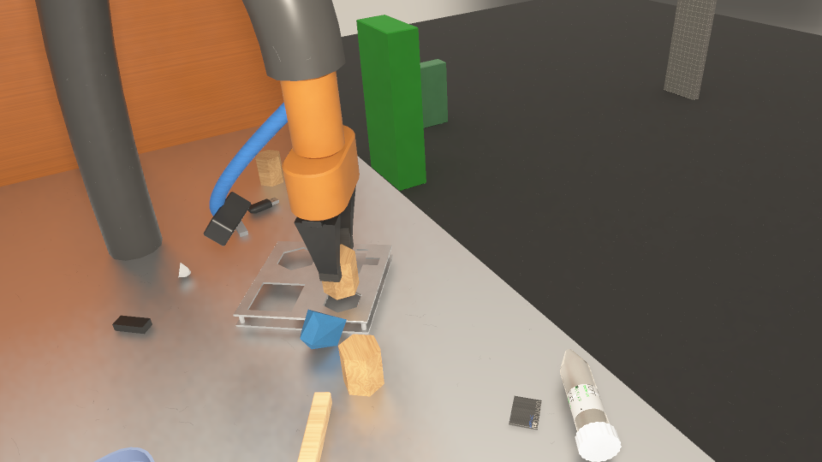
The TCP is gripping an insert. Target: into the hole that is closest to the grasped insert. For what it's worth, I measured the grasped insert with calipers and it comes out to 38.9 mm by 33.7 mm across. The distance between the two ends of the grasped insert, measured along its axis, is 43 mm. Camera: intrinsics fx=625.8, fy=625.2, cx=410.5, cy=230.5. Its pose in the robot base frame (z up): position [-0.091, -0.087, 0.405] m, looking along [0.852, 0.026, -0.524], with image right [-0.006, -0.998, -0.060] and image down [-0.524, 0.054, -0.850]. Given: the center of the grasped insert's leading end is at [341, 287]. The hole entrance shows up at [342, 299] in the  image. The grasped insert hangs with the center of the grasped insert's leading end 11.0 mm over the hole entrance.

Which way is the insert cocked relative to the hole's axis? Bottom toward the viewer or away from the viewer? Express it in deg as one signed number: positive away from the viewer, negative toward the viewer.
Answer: 6
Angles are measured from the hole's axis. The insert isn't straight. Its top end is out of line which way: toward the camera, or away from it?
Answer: toward
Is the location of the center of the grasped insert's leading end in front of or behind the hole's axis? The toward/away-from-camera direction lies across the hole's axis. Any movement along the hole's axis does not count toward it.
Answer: behind
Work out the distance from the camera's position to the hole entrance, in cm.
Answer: 67.0 cm
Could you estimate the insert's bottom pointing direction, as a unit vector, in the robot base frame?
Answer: [0.10, 0.01, -0.99]
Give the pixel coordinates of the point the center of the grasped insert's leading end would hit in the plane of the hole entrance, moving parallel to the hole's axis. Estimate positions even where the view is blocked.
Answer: [342, 295]
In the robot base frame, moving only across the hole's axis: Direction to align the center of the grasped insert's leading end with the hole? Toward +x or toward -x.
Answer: -x
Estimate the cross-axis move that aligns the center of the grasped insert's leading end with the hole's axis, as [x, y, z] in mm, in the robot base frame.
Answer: [-7.5, -0.2, 0.0]
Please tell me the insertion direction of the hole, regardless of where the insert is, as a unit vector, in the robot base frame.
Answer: [0.00, 0.00, -1.00]
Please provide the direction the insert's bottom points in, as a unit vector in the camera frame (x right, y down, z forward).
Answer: [0.05, 0.79, 0.61]
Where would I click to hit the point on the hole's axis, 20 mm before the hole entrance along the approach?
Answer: [340, 284]
